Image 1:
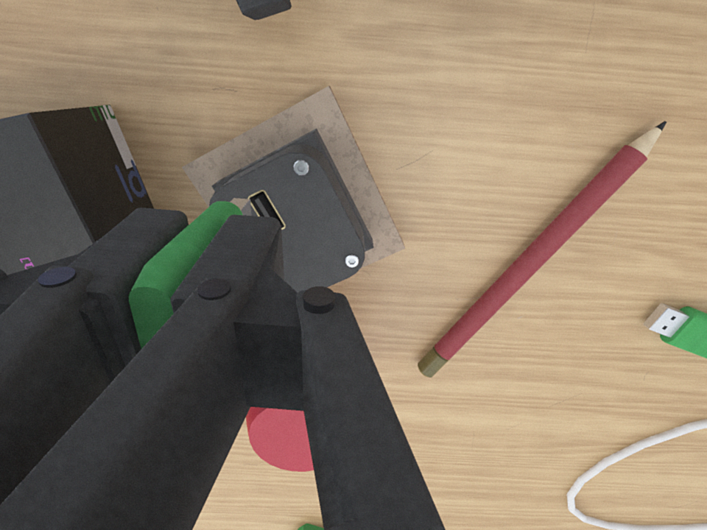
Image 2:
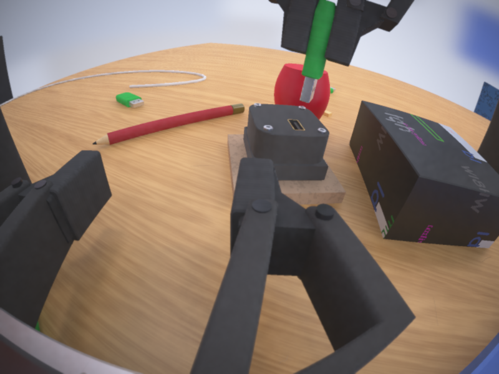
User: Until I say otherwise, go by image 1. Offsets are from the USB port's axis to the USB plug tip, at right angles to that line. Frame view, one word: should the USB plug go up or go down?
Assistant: down
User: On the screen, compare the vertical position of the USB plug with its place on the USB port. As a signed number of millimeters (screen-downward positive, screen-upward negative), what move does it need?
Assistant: +2.7 mm
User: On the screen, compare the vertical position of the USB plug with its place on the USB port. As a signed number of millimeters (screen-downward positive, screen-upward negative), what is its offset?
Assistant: -2.7 mm
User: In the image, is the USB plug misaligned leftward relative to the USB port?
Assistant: Yes
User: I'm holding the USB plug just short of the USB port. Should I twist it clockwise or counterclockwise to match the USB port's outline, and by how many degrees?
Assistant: Counterclockwise, 30 degrees.
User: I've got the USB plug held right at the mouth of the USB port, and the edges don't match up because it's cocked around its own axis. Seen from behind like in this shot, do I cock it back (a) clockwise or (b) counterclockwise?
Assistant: b
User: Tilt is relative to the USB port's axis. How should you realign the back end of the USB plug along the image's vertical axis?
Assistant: Tilt it up
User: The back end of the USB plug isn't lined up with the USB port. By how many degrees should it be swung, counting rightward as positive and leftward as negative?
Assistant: +3°
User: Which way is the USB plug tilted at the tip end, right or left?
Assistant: Right
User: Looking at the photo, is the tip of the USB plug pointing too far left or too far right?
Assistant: It's pointing too far right.
